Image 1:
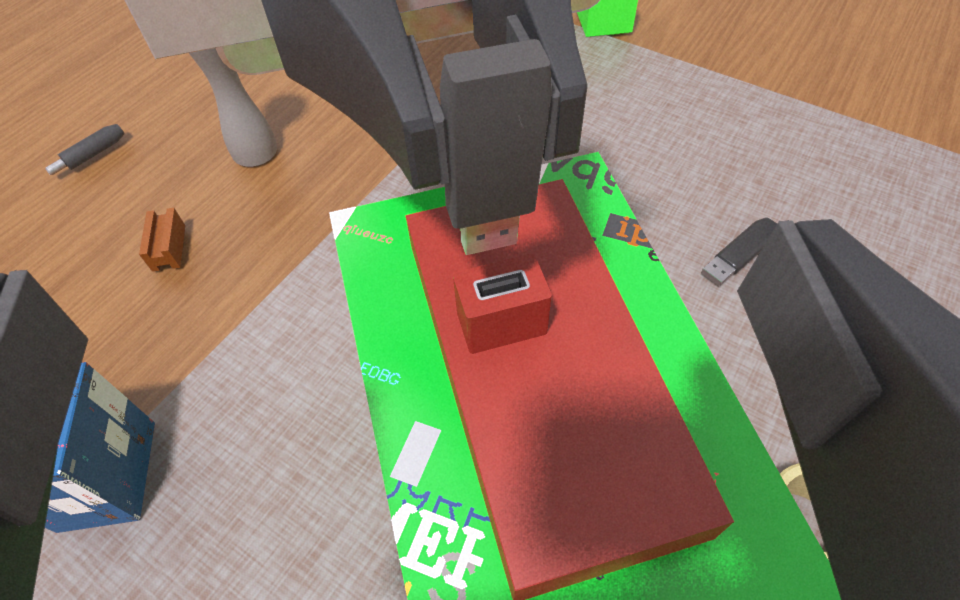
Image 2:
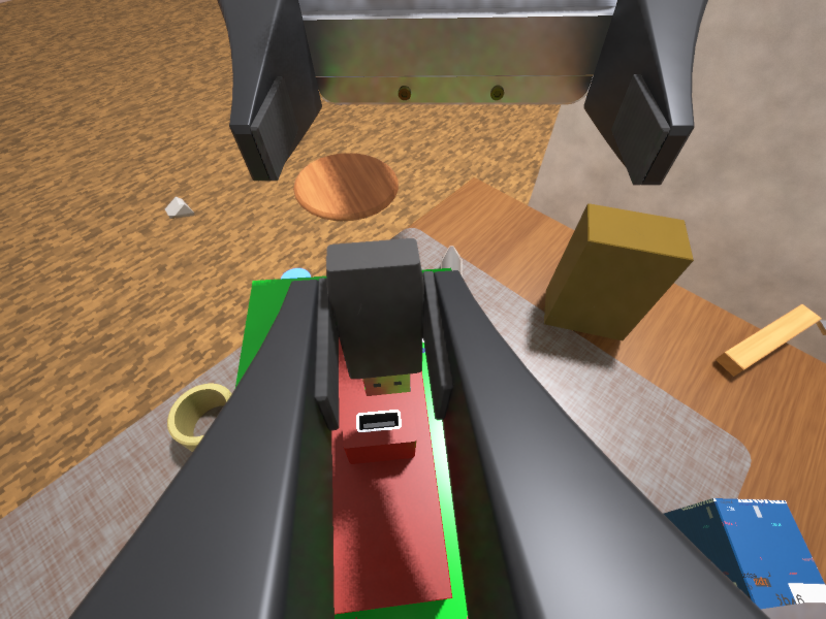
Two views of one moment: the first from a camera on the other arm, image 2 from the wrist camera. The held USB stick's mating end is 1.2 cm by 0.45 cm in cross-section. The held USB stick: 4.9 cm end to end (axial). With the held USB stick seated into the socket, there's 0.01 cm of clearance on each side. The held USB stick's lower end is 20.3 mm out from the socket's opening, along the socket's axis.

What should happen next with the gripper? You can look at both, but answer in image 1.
Swing the held USB stick's tail end 2 degrees left and 3 degrees away from the camera, pivoting on its bottom. Move the held USB stick 3 mm right and 3 mm away from the camera. Then push it straight in.
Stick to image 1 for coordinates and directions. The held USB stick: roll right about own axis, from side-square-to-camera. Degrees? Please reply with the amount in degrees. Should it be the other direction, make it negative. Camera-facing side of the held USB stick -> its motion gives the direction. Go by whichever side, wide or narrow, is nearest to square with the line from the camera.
18
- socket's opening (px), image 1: (501, 284)
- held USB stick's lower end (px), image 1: (488, 242)
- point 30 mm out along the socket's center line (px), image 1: (501, 203)
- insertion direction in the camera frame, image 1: [0.03, 0.56, 0.83]
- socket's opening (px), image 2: (378, 420)
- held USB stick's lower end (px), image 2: (388, 387)
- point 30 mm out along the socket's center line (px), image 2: (373, 378)
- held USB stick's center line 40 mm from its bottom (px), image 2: (376, 288)
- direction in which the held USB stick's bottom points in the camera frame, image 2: [0.01, 0.63, 0.78]
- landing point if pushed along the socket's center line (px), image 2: (389, 414)
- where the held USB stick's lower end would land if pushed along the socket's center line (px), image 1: (490, 293)
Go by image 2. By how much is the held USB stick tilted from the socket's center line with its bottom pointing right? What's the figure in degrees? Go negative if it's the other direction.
1
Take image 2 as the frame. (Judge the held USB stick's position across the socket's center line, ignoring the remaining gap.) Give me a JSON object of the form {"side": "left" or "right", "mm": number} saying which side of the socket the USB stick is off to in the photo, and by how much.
{"side": "right", "mm": 3}
